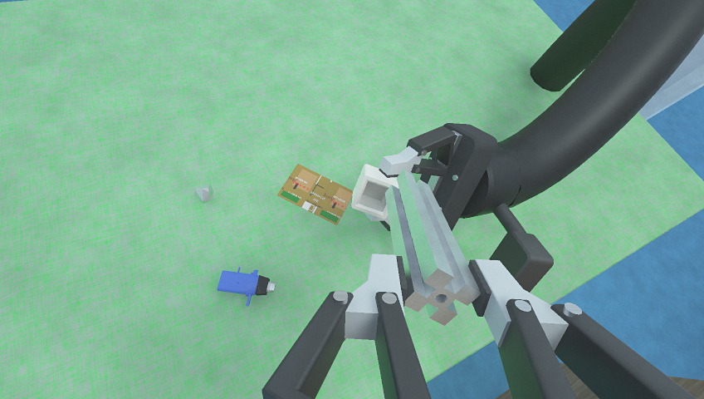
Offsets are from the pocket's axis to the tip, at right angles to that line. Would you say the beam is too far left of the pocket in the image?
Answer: No
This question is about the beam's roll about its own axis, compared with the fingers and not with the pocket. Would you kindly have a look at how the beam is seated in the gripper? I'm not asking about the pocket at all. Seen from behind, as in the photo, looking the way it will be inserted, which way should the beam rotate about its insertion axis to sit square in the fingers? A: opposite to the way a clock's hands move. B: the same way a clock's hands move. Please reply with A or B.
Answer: A
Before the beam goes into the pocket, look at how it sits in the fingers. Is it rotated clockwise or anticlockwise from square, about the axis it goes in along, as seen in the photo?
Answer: It's rotated clockwise from square.
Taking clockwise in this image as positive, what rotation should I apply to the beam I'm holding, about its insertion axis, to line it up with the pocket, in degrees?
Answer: -11.8°
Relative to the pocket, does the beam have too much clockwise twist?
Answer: Yes.
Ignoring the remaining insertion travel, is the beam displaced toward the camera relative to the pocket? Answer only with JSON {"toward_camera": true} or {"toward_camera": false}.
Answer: {"toward_camera": true}
